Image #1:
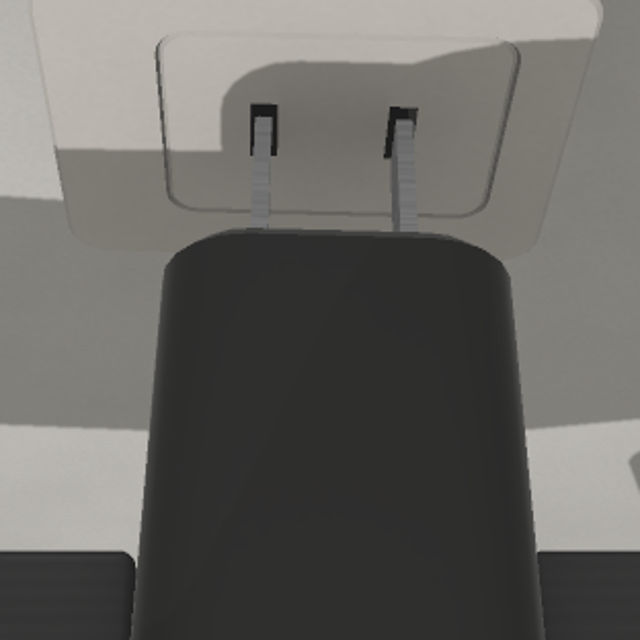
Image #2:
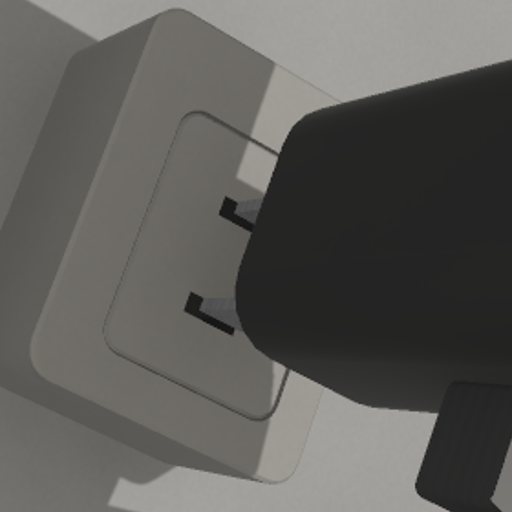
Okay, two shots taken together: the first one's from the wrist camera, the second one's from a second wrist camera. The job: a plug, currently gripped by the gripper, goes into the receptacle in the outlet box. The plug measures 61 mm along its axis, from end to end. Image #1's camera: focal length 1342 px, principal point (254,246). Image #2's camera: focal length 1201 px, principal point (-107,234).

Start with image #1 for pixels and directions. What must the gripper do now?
It's lined up and straight, so slide it straight in.
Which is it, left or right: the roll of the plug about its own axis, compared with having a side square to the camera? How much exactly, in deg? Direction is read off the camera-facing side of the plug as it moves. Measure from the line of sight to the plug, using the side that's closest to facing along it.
right, 3 degrees
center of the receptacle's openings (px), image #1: (332,132)
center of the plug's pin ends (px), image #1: (332,138)
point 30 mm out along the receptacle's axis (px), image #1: (332,417)
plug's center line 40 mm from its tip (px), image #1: (332,545)
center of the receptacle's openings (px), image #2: (228,265)
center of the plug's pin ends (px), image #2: (237,266)
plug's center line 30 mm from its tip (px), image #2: (424,251)
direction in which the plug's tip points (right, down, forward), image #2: [-0.33, 0.07, 0.94]
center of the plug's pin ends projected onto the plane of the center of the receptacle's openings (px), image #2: (232,267)
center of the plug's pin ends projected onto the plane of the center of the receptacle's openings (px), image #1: (332,128)
